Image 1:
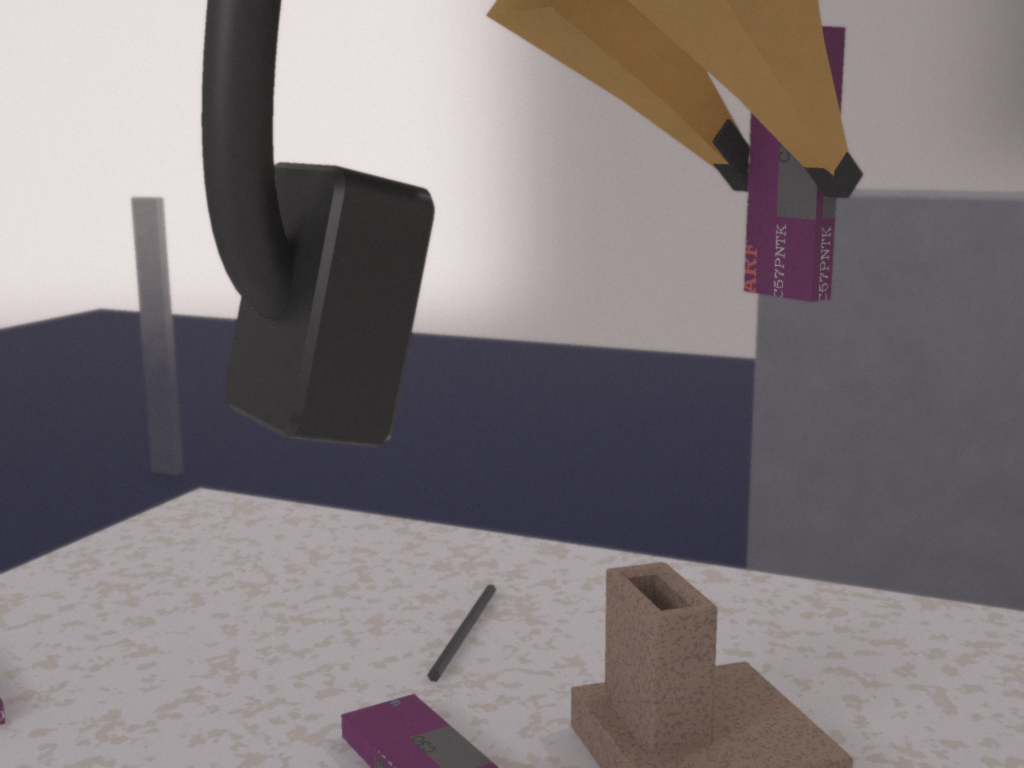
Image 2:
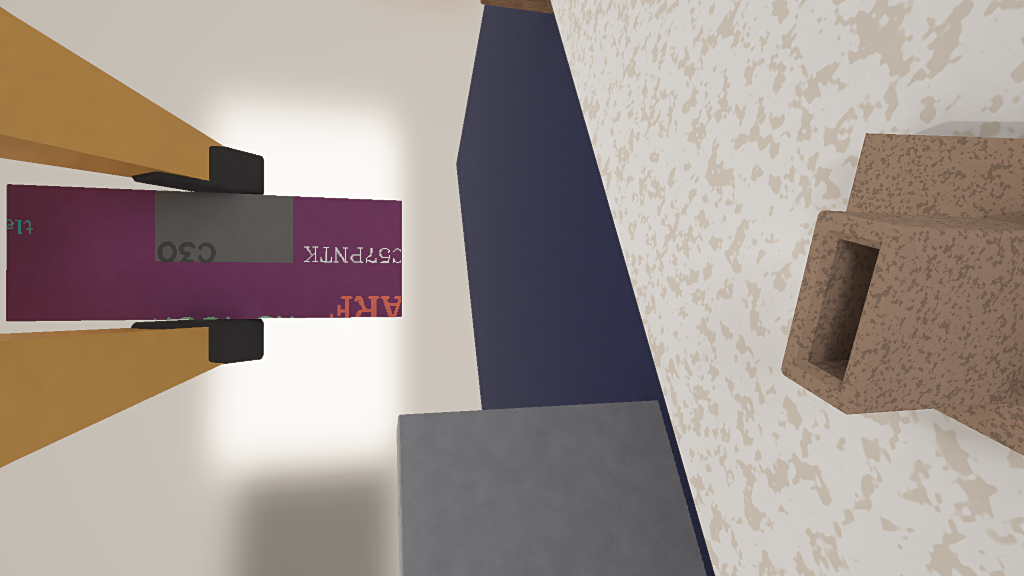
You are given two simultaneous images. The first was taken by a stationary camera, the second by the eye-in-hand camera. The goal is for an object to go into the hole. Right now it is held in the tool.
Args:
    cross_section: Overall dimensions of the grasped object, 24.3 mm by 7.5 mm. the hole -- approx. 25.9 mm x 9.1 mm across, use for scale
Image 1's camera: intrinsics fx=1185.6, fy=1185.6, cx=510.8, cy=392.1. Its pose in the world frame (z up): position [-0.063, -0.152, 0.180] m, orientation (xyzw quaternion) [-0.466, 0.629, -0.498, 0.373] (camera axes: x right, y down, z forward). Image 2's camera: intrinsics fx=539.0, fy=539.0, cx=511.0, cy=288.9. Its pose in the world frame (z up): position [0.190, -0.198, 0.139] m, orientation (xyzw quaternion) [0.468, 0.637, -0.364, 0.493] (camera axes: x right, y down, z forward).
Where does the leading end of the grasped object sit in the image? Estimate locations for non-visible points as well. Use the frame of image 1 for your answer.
[786, 295]
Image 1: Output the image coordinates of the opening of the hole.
[659, 587]
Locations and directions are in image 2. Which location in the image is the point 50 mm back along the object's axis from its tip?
[135, 255]
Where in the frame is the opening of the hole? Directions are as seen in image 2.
[834, 309]
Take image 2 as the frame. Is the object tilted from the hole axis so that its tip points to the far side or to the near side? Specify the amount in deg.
0°
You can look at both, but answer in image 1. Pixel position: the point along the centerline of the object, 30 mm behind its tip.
[791, 182]
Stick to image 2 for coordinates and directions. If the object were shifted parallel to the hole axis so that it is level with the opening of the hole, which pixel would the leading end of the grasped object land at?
[723, 264]
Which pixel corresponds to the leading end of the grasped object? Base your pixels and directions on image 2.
[401, 259]
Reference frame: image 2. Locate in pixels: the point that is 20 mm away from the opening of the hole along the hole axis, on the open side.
[744, 310]
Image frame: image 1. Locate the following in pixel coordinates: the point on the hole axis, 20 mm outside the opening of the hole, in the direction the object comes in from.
[661, 519]
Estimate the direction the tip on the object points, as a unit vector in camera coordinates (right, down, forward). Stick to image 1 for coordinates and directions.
[0.01, 0.97, 0.23]
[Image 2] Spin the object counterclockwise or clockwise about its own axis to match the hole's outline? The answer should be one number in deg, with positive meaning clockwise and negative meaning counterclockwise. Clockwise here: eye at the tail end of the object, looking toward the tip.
18
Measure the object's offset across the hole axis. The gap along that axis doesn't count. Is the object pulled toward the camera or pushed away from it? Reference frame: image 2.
pushed
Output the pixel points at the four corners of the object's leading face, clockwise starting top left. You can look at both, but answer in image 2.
[402, 200], [402, 317], [400, 315], [400, 206]
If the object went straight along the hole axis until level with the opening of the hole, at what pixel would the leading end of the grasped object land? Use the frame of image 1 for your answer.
[773, 572]
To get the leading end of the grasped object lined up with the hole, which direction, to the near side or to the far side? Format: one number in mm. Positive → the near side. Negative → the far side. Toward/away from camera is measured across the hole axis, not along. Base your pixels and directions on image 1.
16.3
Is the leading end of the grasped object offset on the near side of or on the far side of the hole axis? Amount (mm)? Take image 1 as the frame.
Far side, 16.3 mm
